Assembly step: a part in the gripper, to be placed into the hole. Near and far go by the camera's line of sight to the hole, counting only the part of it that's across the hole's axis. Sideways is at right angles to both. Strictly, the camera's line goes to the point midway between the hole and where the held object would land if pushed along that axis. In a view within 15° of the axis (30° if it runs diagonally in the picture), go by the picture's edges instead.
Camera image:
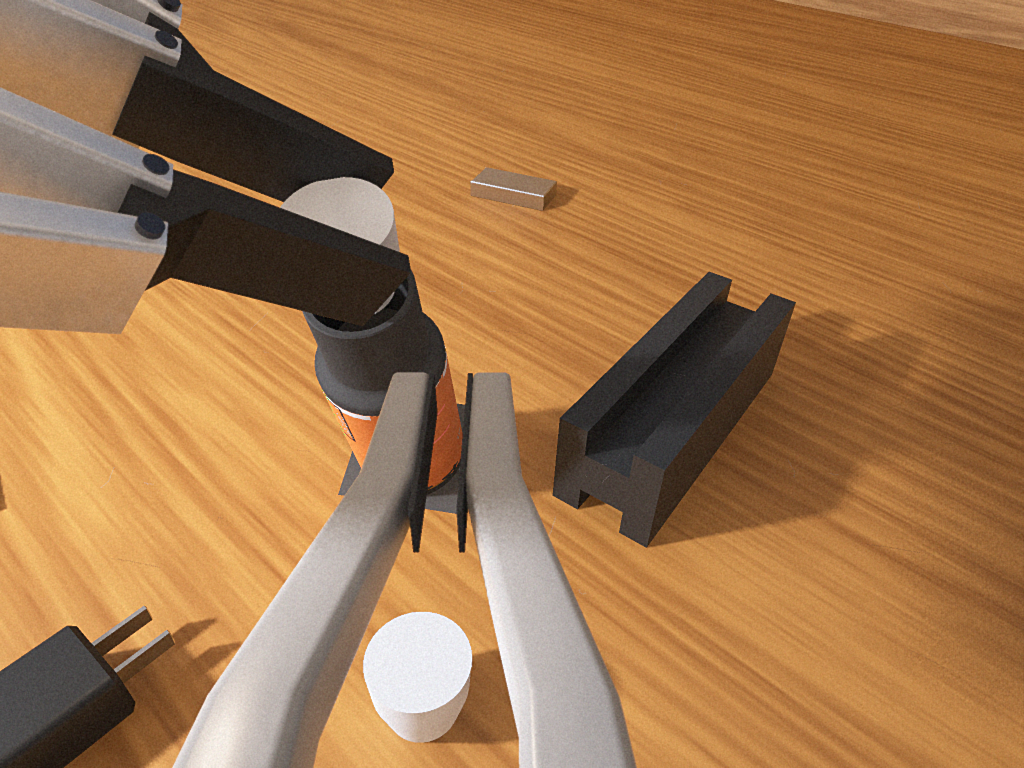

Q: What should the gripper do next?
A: It's lined up and straight, so push it straight in.

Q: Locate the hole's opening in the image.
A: [357, 290]

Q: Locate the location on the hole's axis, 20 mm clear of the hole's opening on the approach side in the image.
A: [340, 240]

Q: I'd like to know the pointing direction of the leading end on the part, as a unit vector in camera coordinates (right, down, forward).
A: [0.03, 0.52, 0.86]

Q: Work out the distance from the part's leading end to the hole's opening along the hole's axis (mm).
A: 1.2

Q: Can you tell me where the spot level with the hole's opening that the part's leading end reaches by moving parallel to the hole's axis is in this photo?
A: [358, 290]

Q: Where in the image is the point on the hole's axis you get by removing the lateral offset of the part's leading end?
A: [357, 287]

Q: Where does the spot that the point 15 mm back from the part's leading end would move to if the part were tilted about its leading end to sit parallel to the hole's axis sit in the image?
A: [344, 250]
